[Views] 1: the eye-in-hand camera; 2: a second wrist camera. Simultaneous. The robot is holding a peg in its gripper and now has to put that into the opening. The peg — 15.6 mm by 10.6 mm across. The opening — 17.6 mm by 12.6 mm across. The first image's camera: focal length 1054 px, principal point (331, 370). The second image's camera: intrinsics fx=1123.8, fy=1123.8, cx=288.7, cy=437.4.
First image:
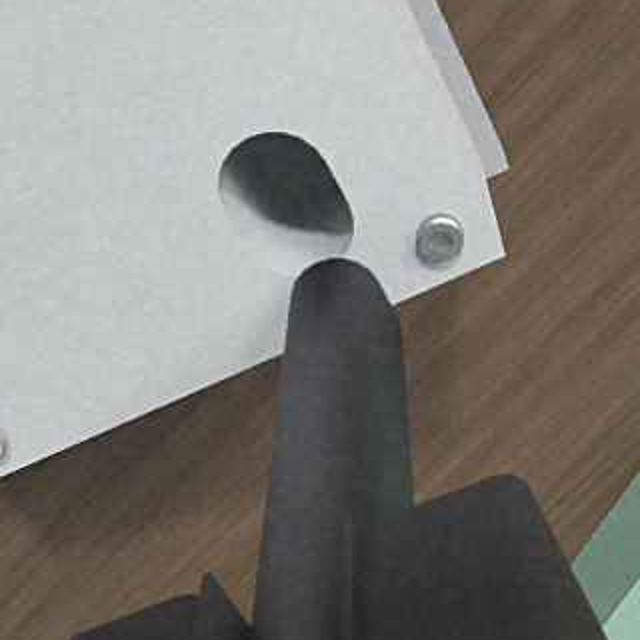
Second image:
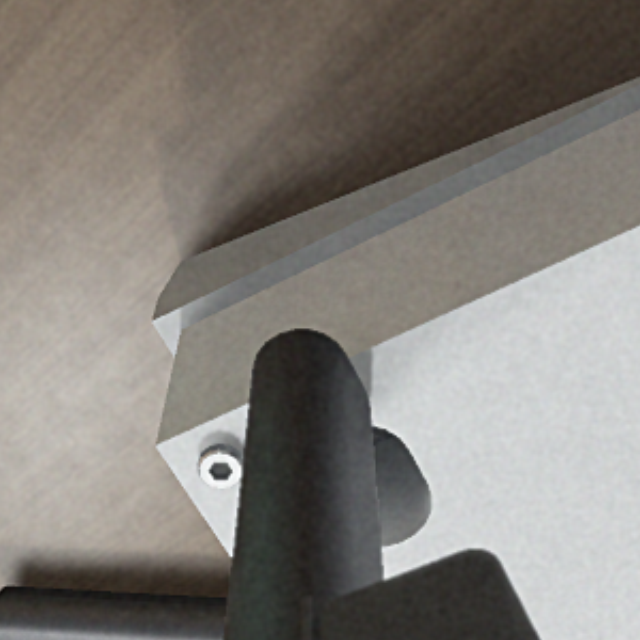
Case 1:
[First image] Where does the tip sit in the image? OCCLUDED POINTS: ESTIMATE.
(346, 314)
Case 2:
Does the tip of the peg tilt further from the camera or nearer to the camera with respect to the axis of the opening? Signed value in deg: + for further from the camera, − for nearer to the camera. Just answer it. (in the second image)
-0.3
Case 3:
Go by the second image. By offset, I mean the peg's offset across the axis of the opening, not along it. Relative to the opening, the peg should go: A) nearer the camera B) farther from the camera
B
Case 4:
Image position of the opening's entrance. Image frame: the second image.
(369, 488)
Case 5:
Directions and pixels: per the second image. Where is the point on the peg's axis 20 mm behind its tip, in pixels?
(310, 490)
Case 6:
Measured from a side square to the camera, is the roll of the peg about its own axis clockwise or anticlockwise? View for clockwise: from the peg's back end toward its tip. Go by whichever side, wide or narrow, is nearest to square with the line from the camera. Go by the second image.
anticlockwise
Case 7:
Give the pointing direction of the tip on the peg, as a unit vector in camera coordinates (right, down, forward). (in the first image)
[0.02, -0.52, 0.85]
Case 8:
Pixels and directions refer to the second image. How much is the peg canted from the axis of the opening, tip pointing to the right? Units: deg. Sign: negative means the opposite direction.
0.6
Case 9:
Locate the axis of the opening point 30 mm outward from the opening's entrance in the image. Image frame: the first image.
(262, 344)
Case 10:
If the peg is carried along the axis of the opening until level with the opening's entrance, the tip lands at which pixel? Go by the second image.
(311, 387)
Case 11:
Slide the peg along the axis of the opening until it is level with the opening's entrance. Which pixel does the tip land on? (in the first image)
(346, 313)
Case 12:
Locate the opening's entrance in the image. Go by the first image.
(286, 206)
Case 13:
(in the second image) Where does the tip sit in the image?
(311, 388)
